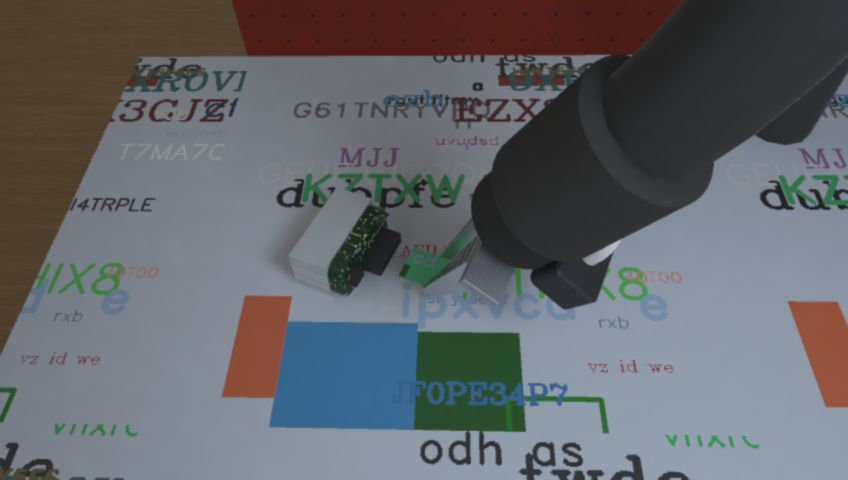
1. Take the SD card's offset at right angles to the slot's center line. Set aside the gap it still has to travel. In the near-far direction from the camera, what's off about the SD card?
It's too far from the camera.

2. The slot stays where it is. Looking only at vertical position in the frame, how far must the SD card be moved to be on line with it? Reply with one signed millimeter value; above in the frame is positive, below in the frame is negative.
+1 mm

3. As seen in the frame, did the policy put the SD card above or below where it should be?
Below
